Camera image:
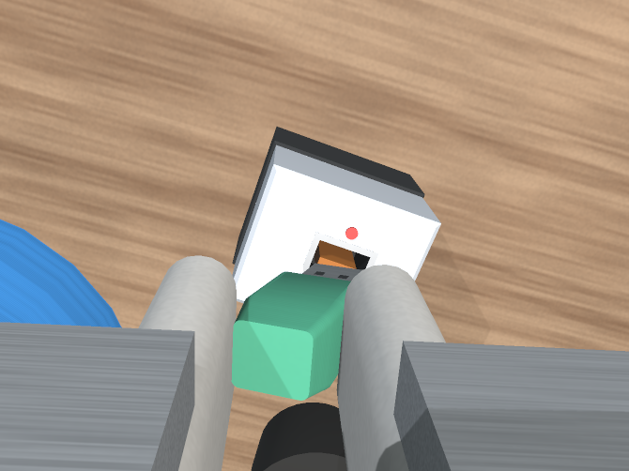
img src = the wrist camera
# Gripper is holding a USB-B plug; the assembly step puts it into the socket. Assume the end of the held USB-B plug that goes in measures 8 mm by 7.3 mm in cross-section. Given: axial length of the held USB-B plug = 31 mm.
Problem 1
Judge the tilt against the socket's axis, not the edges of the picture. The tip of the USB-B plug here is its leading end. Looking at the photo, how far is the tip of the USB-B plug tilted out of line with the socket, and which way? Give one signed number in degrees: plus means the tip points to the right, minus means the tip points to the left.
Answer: 16°
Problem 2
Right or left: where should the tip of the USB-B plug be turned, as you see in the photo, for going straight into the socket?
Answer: left
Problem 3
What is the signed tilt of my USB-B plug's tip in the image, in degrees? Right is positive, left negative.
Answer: 16°
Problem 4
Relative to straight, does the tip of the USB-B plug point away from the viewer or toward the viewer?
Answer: away
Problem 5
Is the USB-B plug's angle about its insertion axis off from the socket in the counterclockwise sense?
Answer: Yes.
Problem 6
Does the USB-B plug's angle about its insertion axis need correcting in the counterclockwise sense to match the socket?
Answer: No.
